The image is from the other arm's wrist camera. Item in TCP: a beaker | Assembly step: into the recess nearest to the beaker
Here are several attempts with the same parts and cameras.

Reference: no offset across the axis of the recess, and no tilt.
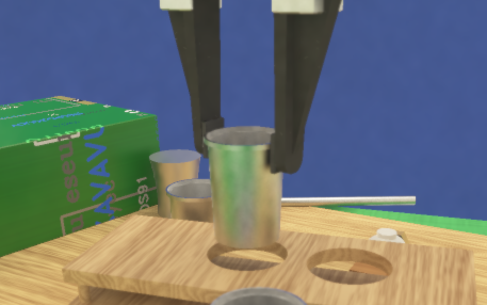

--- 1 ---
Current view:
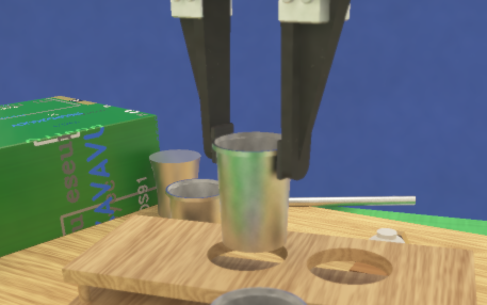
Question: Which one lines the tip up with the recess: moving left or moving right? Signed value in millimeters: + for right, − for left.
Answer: -3.2

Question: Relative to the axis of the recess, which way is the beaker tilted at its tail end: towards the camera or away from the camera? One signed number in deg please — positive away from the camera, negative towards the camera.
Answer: 0

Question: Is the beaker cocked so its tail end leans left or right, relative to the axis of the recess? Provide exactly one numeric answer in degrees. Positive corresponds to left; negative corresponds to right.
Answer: 0

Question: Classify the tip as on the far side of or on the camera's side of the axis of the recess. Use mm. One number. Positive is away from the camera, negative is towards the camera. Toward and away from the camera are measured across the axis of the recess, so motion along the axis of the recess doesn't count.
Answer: 1.8

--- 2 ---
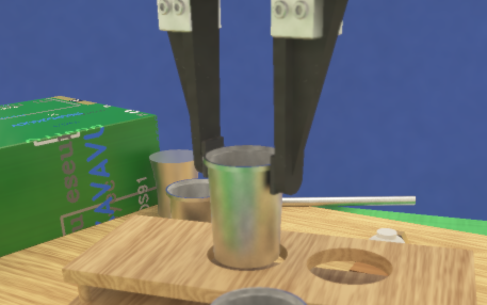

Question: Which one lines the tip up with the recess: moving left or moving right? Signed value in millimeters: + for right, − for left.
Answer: 0.2

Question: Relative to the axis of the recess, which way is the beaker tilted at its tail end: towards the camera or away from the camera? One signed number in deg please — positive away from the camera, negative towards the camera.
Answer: 0

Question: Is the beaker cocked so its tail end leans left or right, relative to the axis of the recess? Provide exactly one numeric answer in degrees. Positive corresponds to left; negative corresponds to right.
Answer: 0

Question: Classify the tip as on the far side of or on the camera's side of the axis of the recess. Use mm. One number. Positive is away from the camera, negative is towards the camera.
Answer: -4.0

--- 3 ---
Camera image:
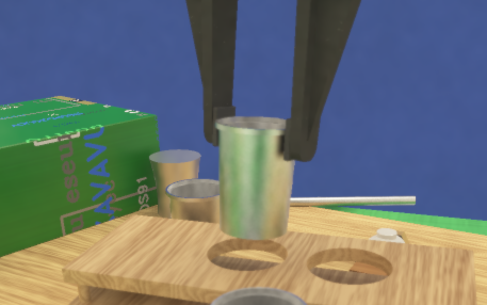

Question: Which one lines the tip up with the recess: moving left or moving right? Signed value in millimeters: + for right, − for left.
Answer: -2.7

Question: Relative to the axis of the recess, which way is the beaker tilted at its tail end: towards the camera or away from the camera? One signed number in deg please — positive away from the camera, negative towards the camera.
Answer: 4

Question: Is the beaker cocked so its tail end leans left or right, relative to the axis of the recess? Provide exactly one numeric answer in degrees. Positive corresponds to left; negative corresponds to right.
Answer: -3

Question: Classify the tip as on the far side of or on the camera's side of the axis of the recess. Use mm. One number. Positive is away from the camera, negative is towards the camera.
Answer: -6.9
